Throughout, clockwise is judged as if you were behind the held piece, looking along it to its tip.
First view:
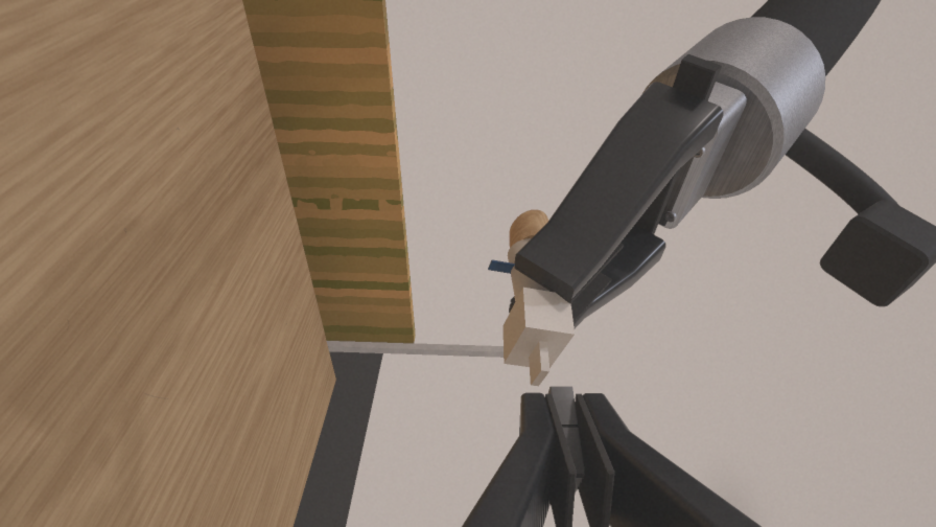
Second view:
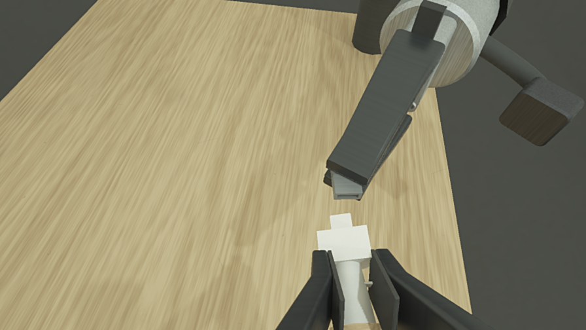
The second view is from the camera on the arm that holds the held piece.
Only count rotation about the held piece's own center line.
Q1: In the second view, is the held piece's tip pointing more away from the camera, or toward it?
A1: Away

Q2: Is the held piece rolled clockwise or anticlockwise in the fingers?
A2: Anticlockwise
